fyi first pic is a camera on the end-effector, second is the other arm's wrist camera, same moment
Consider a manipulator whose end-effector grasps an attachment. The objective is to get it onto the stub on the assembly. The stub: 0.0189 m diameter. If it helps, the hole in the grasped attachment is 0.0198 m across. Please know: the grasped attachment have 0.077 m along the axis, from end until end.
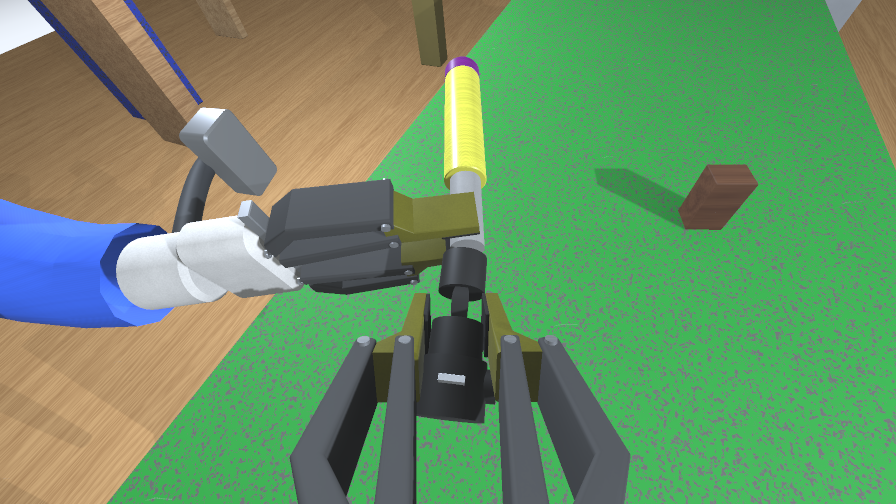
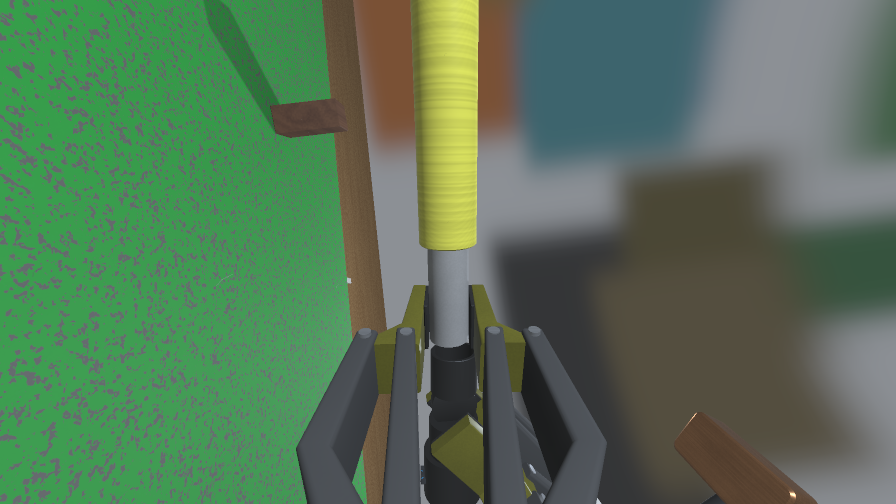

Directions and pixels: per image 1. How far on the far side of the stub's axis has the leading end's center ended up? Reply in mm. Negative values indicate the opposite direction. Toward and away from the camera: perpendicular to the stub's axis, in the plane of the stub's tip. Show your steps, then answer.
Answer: Image 1: leading end at [465, 257], stub at [467, 248]
Image 2: leading end at [453, 350], stub at [449, 337]
Let g be the gap along the axis, d the offset away from image 1's camera, and s the offset to the right in image 1
s ≈ -1.3 mm
In image 1 it looks 4.7 mm out along the axis: 0.86 g + 0.51 d = 4.7
In image 2 it looks 2.3 mm across the axis (right is positive): -1.0 d - 0.08 s = 2.3
Solving: g = 6.8 mm, d = -2.2 mm
=> -2.2
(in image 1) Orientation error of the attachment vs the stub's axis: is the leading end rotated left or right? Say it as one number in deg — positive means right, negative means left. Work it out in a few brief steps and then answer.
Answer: Leading end at [465, 257]
50 mm back along its center line: [455, 354]
If it were straight, that would be at [467, 354]
The difference has a component of 12.6 px left
At about 2.2 px/mm, that's 12.6 / 2.2 = 5.7 mm
Its tail end leans asin(5.7 / 50) = 7° that way, so its leading end points right
=> +7
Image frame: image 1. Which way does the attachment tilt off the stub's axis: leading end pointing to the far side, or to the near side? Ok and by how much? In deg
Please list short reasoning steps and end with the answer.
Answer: Leading end at [465, 257]
50 mm back along its center line: [455, 354]
If it were straight, that would be at [467, 354]
The difference has a component of 0.8 px to the far side
At about 0.55 px/mm, that's 0.8 / 0.55 = 1.5 mm
Its tail end leans asin(1.5 / 50) = 2° that way, so its leading end points to the near side
=> 2 deg to the near side
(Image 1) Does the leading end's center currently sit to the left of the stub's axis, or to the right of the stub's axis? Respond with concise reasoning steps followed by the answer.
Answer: Leading end at [465, 257], stub at [467, 248]
Gap along the axis ≈ 6.7 mm
Pushed straight on, it lands at [464, 246]
Its miss has a component of 2.5 px left
Scale that way ≈ 1.86 px/mm
Offset = 2.5 / 1.86 = 1.3 mm
=> Left
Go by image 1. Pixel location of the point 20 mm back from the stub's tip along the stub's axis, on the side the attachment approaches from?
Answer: [468, 282]
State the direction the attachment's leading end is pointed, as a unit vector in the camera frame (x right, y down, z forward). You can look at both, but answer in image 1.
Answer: [0.11, -0.87, 0.48]
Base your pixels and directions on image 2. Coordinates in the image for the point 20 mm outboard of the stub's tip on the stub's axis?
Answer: [449, 372]
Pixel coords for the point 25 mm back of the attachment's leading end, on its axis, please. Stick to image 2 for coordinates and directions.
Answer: [453, 397]
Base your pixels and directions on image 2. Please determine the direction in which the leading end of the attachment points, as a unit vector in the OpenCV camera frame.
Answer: [0.01, -0.99, -0.15]
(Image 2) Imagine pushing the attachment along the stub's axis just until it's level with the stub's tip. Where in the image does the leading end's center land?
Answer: [453, 338]
